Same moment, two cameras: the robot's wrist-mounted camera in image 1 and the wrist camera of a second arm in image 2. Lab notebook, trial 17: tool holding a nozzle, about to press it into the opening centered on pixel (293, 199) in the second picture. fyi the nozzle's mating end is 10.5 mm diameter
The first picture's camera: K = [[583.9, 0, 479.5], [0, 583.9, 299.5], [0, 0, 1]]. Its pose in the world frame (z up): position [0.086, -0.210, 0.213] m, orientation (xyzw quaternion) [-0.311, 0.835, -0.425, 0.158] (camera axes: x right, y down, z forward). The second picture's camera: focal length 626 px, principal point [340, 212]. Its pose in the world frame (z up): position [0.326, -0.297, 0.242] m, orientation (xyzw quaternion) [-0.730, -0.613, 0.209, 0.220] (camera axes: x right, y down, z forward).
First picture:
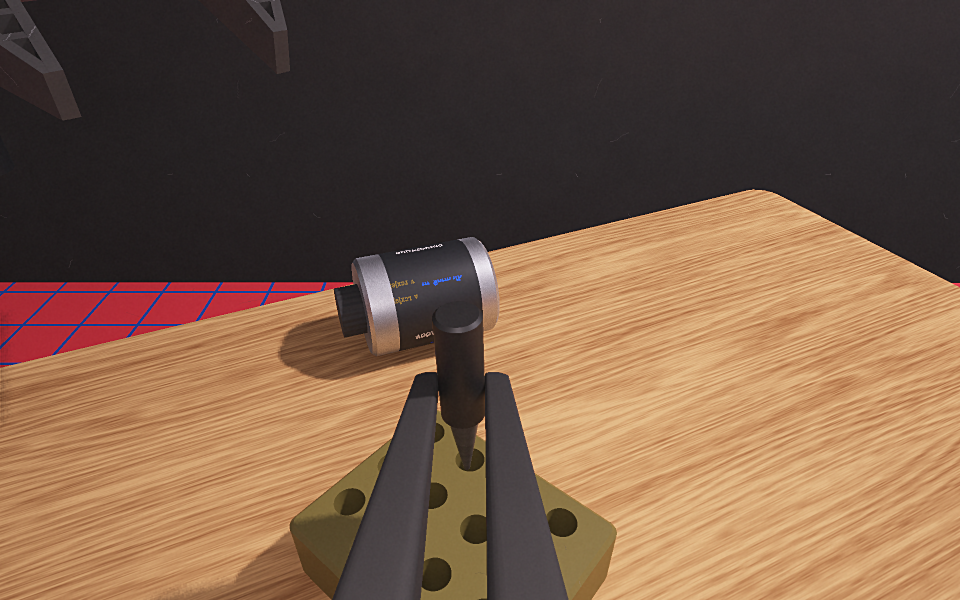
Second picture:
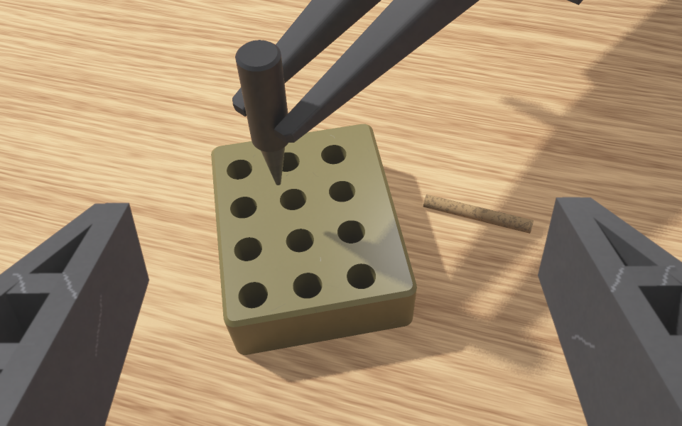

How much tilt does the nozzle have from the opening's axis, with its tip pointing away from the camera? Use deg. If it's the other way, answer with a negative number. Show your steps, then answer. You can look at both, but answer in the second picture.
If it were straight, the nozzle would be seen about 39° from end-on
It's seen about 38° from end-on
Its back end leans 39 - 38 = 1° toward the camera, so its tip points away from the camera
=> 1
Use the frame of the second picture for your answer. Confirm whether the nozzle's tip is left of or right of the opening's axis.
Left
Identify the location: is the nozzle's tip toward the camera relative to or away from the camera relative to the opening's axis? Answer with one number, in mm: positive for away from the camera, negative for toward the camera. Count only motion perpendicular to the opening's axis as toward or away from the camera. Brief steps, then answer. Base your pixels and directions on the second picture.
The second picture: tip at [278, 183], opening at [293, 199]
The first picture: tip at [466, 467], opening at [476, 528]
Let g be the gap along the axis, d the offset away from the second picture's camera, and s the offset to the right in the second picture
s ≈ -4.8 mm
In the second picture it looks 7.1 mm out along the axis: 0.6 g + 0.8 d + 0.01 s = 7.1
In the first picture it looks 19.5 mm out along the axis: 0.54 g - 0.54 d - 0.65 s = 19.5
Solving: g = 22.4 mm, d = -7.9 mm
=> -7.9
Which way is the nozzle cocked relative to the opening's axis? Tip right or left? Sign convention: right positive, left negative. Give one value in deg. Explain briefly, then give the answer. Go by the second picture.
Tip at [278, 183]
50 mm back along its center line: [263, 89]
If it were straight, that would be at [260, 88]
The difference has a component of 3.0 px right
At about 3.1 px/mm, that's 3.0 / 3.1 = 1.0 mm
Its back end leans asin(1.0 / 50) = 1° that way, so its tip points left
=> -1
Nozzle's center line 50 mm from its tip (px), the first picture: [459, 356]
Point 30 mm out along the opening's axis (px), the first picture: [475, 474]
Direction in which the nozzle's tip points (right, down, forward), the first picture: [0.03, 0.81, 0.59]
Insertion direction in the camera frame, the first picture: [0.00, 0.81, 0.59]
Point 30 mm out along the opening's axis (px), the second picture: [285, 153]
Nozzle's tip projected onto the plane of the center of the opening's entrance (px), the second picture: [284, 216]
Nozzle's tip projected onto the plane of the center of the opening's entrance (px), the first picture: [467, 506]
